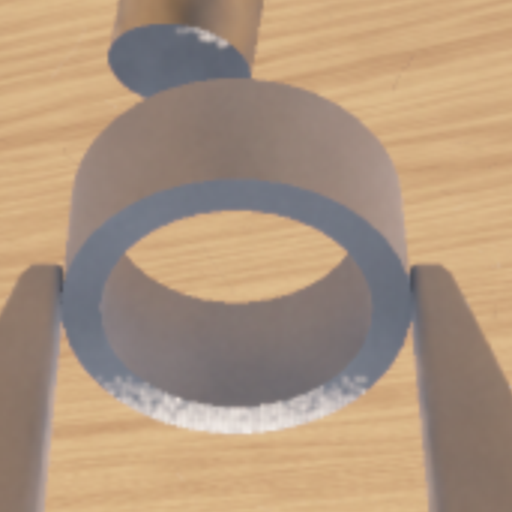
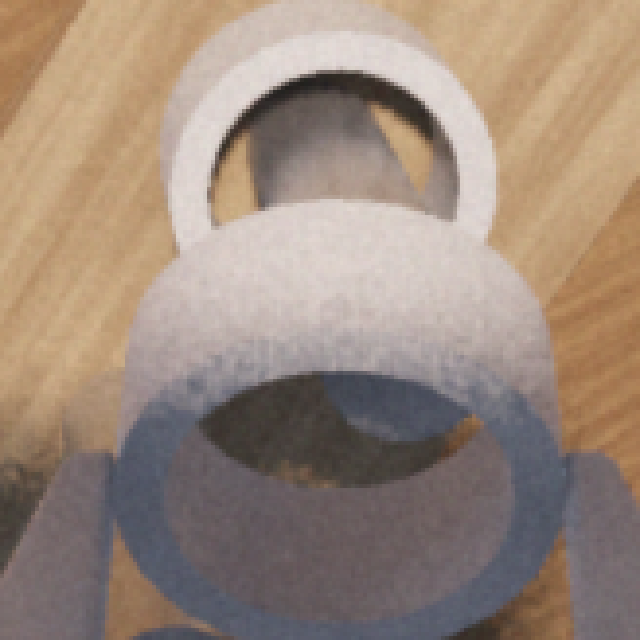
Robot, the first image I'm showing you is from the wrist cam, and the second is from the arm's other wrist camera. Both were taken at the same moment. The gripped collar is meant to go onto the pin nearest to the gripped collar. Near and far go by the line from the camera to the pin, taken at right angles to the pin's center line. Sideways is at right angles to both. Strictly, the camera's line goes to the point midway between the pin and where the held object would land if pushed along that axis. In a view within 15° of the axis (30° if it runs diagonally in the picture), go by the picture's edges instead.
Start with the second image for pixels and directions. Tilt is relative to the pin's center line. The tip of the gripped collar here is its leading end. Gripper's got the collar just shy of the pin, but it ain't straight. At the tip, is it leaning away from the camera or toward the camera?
Toward
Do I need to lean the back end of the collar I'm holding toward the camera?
Yes.
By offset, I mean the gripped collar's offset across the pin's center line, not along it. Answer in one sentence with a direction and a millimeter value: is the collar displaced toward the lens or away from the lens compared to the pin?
It is displaced 6.7 mm toward the lens.
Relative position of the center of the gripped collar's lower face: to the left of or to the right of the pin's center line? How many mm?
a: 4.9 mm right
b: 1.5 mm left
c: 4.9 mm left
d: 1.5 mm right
c
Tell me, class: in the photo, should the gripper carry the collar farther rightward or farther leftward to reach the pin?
It should carry it farther rightward.
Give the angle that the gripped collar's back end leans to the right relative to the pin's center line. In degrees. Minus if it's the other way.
-14
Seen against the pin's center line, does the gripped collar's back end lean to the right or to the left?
Left
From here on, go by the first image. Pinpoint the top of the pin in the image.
(179, 68)
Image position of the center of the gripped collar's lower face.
(236, 209)
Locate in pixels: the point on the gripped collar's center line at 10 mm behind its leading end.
(236, 284)
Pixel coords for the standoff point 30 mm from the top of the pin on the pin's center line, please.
(124, 358)
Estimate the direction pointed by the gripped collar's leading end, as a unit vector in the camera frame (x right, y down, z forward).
[0.00, -0.68, 0.73]
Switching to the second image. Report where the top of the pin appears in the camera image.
(409, 360)
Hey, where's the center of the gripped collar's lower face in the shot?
(339, 369)
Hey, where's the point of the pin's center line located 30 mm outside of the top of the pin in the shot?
(485, 533)
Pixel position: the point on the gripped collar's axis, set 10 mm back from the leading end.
(339, 465)
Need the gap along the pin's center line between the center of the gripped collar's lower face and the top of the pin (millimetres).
11.6
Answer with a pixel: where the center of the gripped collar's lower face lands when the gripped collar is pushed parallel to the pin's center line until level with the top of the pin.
(317, 310)
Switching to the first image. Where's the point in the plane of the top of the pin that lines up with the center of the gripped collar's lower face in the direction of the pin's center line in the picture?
(253, 104)
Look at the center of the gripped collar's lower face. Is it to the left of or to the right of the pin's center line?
Right
